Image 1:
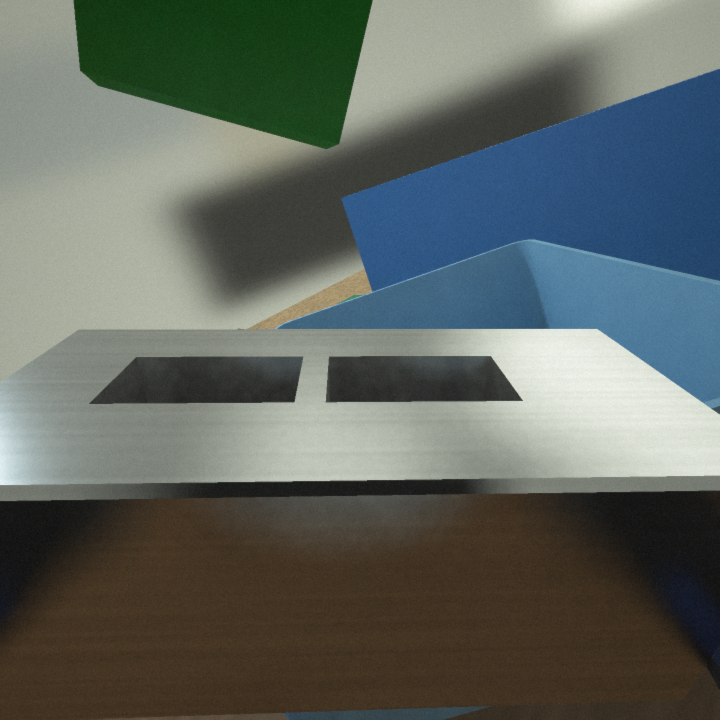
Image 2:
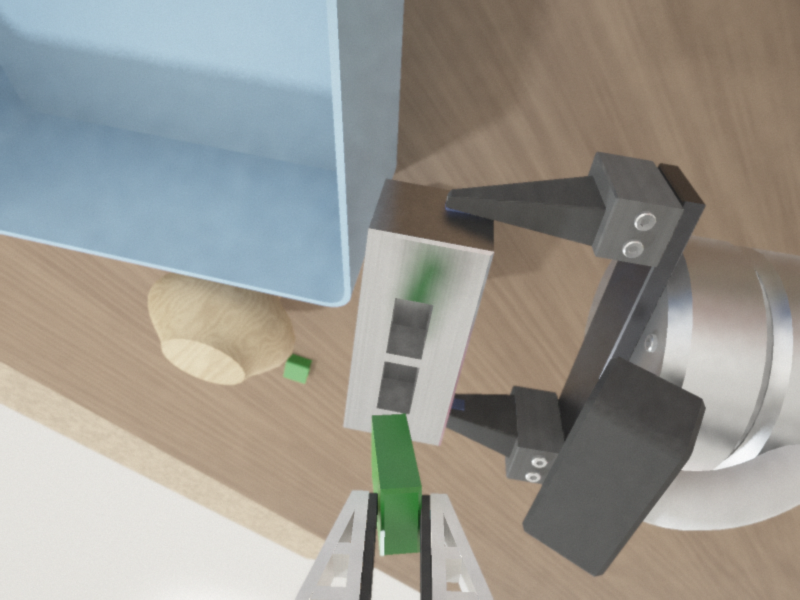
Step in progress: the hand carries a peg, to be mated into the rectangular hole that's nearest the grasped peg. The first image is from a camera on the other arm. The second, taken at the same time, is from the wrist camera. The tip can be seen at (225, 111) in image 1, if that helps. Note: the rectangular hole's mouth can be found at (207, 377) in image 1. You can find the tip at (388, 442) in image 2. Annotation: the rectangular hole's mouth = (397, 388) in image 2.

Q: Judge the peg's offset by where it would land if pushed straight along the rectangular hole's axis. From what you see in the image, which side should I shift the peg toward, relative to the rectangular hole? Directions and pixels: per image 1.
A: The left
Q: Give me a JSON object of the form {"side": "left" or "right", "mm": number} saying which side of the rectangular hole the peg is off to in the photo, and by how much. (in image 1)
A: {"side": "right", "mm": 5}
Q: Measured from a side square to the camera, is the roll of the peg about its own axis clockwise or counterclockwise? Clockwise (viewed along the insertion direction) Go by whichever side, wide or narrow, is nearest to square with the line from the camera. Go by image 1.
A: clockwise
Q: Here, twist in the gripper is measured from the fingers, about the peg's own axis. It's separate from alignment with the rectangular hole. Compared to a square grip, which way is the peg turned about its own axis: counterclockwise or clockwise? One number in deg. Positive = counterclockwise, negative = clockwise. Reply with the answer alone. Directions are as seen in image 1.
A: 1.0
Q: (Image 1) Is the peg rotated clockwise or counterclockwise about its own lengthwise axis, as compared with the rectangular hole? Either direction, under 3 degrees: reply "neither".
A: counterclockwise
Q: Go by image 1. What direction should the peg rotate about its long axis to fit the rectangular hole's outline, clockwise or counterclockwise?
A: clockwise
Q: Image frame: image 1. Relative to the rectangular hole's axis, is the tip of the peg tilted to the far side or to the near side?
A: far side
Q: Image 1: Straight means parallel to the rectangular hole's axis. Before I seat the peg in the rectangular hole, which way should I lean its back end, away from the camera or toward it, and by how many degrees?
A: Away from the camera, by 15.3 degrees.
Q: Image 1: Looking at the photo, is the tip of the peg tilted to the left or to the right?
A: To the left.
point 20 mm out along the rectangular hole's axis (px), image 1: (175, 182)
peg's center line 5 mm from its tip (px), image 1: (231, 39)
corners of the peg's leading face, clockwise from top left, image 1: (97, 85), (127, 74), (321, 130), (326, 149)
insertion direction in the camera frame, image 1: [-0.01, 0.90, 0.44]
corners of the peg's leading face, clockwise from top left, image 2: (374, 416), (402, 414), (401, 467), (374, 469)
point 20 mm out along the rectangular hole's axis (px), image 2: (388, 439)
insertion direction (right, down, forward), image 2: [0.12, -0.58, 0.81]
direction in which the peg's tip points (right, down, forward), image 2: [-0.11, -0.38, 0.92]
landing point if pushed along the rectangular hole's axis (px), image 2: (400, 376)
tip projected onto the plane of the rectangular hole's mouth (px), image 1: (254, 377)
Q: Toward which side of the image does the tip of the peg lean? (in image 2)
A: Left
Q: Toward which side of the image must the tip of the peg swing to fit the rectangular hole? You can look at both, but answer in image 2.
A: Right
